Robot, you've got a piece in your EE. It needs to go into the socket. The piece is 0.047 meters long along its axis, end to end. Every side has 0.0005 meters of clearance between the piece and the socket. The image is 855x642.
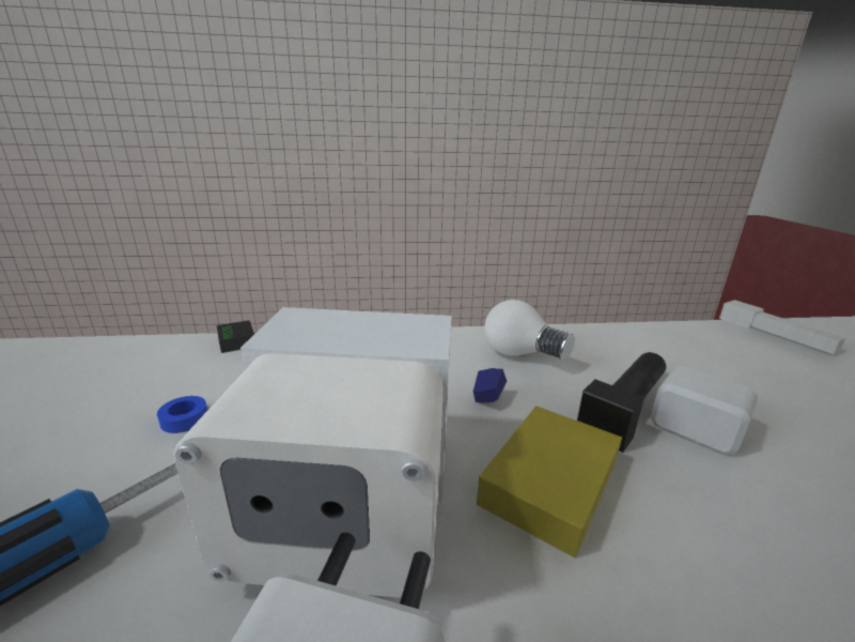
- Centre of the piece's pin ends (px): (384, 546)
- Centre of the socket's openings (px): (296, 507)
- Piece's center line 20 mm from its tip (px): (353, 632)
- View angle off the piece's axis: 55 degrees
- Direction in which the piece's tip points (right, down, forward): [0.23, -0.40, 0.89]
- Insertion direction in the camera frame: [0.08, -0.40, 0.91]
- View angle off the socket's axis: 51 degrees
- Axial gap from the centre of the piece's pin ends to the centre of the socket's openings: 8 mm
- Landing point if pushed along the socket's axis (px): (389, 519)
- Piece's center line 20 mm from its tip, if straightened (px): (367, 635)

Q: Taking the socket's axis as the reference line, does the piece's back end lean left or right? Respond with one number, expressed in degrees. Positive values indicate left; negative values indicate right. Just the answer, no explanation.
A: 8

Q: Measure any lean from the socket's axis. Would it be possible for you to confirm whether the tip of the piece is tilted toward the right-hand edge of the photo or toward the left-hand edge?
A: It is tilted toward the right-hand edge.

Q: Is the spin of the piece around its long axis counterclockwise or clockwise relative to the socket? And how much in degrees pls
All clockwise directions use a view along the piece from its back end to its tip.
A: Clockwise, 2 degrees

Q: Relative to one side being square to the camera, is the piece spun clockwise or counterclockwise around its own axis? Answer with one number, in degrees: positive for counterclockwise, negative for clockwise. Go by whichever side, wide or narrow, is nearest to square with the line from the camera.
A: 13

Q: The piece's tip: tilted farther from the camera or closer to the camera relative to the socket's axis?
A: Closer

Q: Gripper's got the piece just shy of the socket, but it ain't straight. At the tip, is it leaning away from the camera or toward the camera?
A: Toward
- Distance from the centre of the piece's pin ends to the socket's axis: 25 mm
